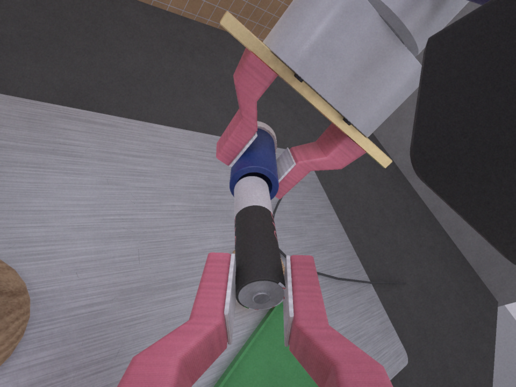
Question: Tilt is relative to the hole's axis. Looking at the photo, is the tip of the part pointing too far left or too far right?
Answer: It's pointing too far left.

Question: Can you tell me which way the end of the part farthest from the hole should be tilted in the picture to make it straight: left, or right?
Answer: Left

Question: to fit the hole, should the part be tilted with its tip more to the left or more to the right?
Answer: right

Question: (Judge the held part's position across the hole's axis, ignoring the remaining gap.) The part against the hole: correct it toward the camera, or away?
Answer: toward the camera

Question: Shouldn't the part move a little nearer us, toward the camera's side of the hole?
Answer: Yes

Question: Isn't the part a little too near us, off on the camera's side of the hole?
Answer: No

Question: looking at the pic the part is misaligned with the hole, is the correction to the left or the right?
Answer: to the right

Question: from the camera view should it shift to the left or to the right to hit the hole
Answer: to the right

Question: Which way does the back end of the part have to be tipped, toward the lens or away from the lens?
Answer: Away from the lens

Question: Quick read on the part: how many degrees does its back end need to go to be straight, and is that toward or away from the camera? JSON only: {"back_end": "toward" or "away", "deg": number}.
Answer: {"back_end": "away", "deg": 3}

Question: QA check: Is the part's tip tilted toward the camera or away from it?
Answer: The tip is tilted 3° away from the camera.
